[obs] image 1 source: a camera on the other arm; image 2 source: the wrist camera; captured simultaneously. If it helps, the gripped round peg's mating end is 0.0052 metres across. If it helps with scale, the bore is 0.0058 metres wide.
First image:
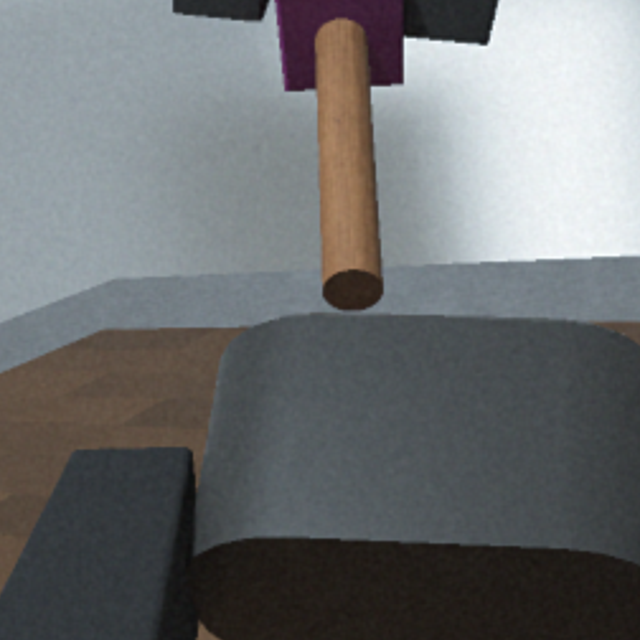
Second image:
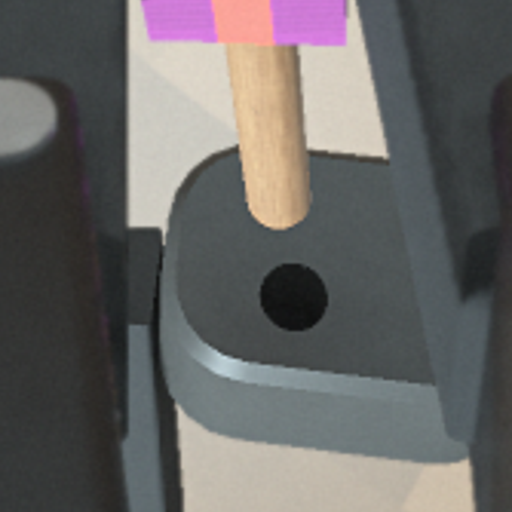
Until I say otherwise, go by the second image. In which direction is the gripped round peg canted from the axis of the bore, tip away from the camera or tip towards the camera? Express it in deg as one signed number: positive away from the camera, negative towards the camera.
-2.6
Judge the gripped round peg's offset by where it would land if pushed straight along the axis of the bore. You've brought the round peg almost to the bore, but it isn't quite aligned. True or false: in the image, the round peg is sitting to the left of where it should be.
True
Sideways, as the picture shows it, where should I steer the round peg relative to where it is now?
Further right
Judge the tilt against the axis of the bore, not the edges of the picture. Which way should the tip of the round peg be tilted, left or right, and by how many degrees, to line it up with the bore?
Left, 7.4 degrees
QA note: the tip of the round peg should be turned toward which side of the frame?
Left
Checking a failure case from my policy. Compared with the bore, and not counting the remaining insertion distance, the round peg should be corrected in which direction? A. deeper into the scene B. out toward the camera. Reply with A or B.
B
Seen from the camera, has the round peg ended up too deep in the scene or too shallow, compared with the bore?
Too deep
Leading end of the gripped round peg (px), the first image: [352, 290]
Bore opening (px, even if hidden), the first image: [366, 361]
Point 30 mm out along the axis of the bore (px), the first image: [393, 89]
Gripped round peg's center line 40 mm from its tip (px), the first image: [339, 2]
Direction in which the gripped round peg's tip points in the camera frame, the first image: [0.03, 0.80, -0.59]
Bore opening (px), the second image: [293, 296]
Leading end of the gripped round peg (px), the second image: [279, 198]
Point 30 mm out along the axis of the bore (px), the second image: [326, 152]
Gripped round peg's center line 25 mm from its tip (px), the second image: [260, 35]
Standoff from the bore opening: 1.04 cm
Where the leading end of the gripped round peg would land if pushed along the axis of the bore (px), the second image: [270, 244]
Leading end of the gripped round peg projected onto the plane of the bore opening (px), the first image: [342, 392]
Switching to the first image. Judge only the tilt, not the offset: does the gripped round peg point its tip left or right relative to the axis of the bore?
Right
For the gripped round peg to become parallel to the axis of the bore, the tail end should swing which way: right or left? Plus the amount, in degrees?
Right, 6.5°
